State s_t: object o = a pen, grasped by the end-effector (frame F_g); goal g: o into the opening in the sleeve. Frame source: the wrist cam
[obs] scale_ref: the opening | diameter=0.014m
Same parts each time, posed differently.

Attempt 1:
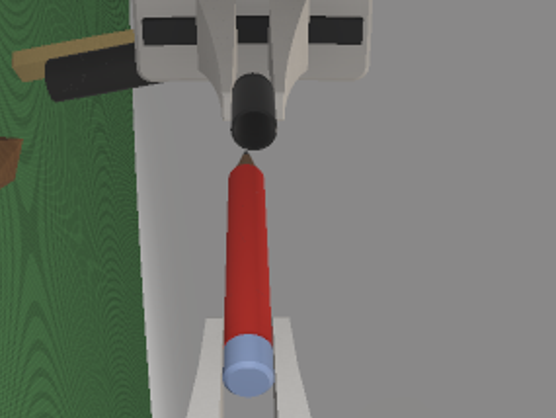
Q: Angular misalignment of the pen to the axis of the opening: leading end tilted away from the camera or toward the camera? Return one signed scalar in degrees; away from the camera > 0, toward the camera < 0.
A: -3
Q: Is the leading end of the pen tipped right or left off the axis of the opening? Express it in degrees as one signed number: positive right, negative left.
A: 0
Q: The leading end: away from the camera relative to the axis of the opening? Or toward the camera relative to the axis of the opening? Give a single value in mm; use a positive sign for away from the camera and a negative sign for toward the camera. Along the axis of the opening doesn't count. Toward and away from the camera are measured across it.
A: 0.4
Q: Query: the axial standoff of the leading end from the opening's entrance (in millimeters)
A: 17.1

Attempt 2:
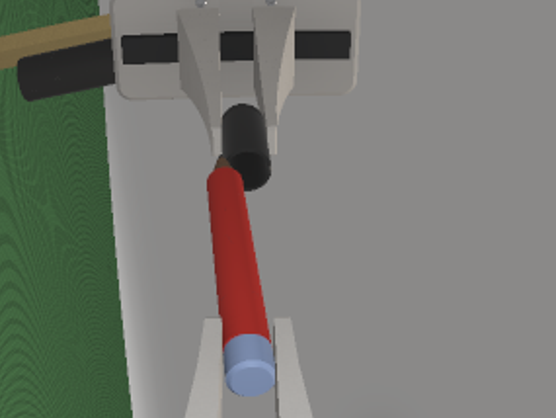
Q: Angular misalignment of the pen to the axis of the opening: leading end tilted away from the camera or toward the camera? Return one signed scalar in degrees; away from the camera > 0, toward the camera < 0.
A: 0
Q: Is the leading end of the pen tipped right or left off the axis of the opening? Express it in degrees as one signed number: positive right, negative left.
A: -2
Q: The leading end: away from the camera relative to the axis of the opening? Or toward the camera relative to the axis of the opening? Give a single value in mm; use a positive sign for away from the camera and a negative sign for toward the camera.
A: -6.4
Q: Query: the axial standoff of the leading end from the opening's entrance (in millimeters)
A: 0.2

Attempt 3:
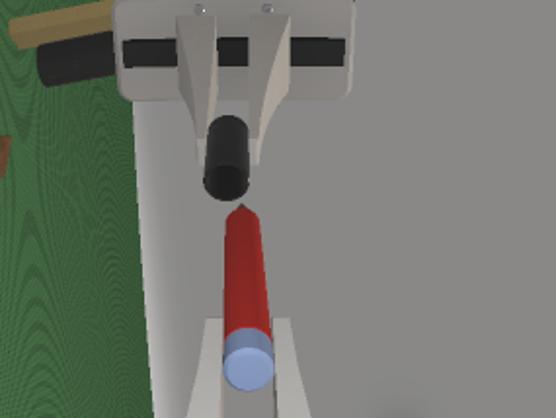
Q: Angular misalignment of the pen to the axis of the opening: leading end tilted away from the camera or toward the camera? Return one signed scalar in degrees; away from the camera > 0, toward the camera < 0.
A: 13
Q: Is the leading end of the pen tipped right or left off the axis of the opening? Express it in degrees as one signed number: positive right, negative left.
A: -1
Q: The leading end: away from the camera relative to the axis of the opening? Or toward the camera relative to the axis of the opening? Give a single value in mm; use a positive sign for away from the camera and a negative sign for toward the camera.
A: 1.7
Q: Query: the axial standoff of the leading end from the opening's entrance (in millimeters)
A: 11.9

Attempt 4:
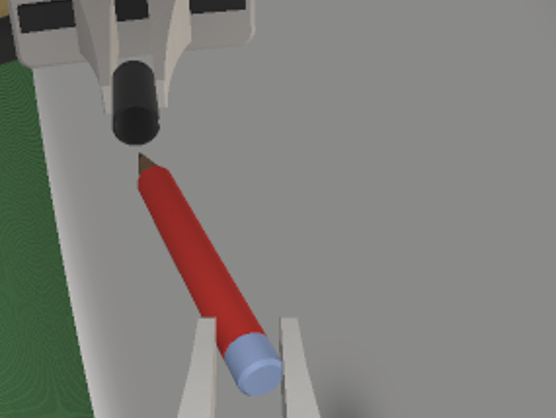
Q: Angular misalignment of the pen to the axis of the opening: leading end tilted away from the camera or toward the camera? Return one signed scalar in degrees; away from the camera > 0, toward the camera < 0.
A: 0
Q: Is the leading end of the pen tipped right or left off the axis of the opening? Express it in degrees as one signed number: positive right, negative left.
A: -12
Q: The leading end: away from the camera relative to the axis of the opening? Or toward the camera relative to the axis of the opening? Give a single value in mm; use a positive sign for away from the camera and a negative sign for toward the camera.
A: 2.9
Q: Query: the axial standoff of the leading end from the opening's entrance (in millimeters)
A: 14.7

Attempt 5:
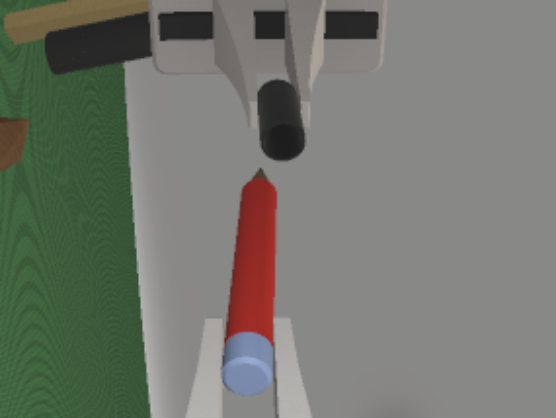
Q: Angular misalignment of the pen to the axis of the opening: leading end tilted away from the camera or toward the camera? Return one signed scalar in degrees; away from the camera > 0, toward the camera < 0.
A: 5
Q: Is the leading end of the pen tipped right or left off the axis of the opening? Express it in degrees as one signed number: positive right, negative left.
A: 3
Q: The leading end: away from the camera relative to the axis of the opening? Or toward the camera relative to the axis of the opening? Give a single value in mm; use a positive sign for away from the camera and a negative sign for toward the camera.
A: -1.3
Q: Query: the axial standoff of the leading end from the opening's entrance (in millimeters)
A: 20.1

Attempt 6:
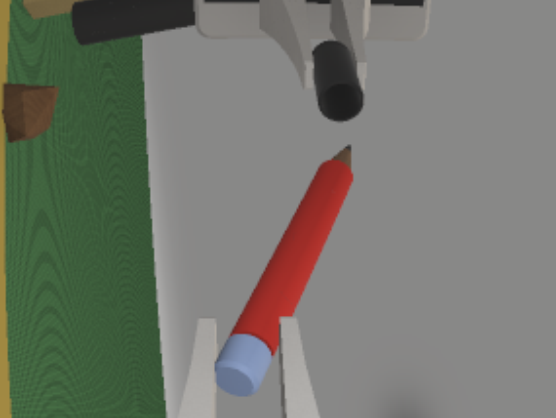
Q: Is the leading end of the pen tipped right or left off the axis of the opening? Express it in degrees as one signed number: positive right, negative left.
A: 19
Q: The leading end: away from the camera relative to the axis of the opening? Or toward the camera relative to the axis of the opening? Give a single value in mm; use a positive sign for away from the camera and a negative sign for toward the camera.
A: 2.3
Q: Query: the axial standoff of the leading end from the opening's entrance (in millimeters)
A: 27.0

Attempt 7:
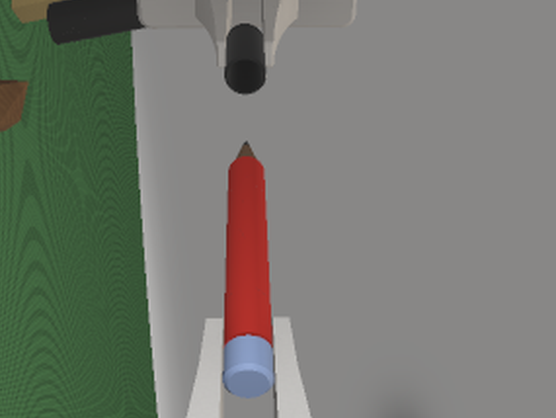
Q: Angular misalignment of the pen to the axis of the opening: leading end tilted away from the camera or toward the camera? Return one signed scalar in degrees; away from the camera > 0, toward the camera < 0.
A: 0
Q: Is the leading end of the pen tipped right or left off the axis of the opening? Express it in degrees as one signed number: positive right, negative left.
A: 0
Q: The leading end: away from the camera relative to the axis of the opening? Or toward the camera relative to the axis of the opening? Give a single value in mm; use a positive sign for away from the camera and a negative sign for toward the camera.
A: 0.0
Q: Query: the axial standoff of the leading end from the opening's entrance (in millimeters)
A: 52.8

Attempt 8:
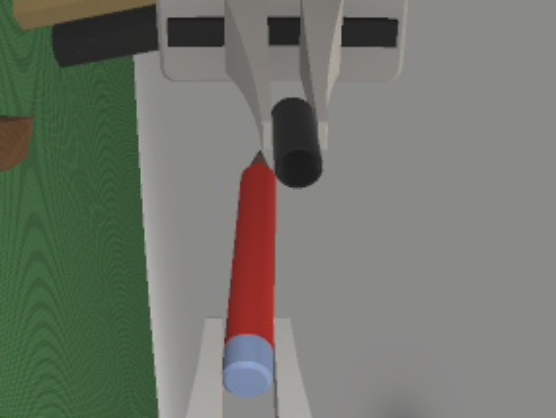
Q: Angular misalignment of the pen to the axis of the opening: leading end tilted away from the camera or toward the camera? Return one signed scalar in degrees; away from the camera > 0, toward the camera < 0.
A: 2
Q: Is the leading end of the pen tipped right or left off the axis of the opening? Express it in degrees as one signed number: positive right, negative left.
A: 3
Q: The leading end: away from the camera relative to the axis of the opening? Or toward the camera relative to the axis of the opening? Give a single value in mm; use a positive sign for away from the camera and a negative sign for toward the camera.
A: -7.6
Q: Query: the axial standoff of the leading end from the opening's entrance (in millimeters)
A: 0.2
